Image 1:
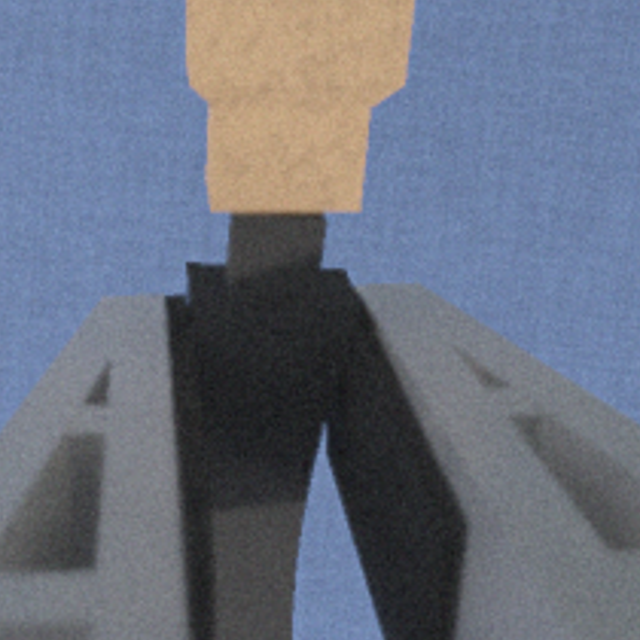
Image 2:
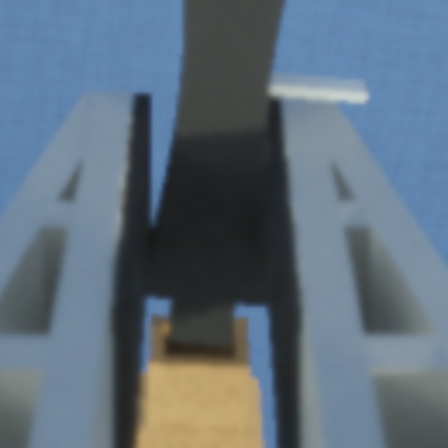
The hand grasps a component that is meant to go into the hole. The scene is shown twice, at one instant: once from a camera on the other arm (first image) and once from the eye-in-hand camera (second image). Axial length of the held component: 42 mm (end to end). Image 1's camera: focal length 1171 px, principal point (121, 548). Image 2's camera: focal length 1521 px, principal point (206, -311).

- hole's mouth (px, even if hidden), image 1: (279, 195)
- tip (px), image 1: (278, 206)
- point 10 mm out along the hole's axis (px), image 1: (269, 346)
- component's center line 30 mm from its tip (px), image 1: (235, 598)
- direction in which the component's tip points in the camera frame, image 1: [0.04, -0.85, -0.53]
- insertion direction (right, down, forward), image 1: [0.00, -0.85, -0.52]
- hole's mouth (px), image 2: (199, 340)
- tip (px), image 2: (199, 330)
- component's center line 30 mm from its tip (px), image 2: (230, 17)
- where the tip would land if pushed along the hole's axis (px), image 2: (199, 338)
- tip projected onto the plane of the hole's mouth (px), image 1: (279, 194)
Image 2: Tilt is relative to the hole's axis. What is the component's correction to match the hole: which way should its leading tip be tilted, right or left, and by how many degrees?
Right, 2 degrees
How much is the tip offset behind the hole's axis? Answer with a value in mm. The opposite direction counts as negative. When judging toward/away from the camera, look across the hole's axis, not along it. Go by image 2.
0.3
